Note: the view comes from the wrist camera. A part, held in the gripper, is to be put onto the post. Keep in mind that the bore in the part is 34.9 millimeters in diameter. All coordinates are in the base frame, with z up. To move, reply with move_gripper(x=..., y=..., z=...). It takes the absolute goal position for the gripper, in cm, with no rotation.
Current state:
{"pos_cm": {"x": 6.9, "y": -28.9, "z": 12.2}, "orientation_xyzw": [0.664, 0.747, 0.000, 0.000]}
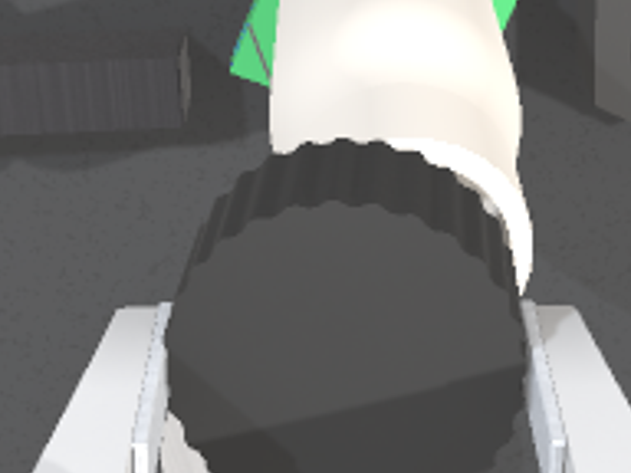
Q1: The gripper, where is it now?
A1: {"x": 6.9, "y": -28.9, "z": 12.2}

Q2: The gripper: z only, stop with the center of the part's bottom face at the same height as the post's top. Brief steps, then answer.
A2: Now at {"x": 6.9, "y": -28.9, "z": 12.2}
Move by {"x": 0.0, "y": 0.0, "z": -1.8}
x: 6.9 + 0.0 = 6.9
y: -28.9 + 0.0 = -28.9
z: 12.2 - 1.8 = 10.4
Final answer: move_gripper(x=6.9, y=-28.9, z=10.4)
